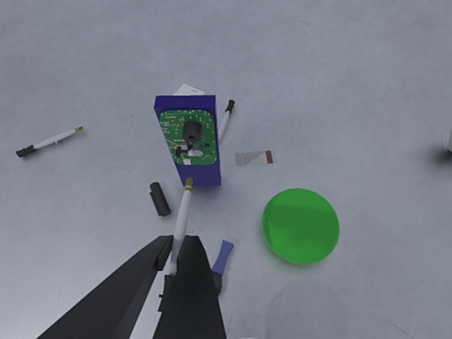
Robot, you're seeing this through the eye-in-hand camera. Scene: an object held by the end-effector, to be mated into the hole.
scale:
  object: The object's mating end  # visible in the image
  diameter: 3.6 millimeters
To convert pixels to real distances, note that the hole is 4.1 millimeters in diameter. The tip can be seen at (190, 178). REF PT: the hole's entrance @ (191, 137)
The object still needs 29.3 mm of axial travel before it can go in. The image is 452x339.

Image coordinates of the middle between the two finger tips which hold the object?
(179, 239)
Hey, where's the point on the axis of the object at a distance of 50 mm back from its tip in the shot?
(173, 267)
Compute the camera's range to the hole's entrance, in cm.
16.9 cm
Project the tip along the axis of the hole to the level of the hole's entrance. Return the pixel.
(193, 138)
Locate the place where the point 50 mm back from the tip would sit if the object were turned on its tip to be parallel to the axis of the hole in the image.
(183, 267)
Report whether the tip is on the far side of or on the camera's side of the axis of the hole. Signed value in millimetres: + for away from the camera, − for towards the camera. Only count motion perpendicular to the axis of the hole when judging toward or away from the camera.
1.1
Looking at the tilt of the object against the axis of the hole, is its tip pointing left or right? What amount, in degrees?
right, 5°
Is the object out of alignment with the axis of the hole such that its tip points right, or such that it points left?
right
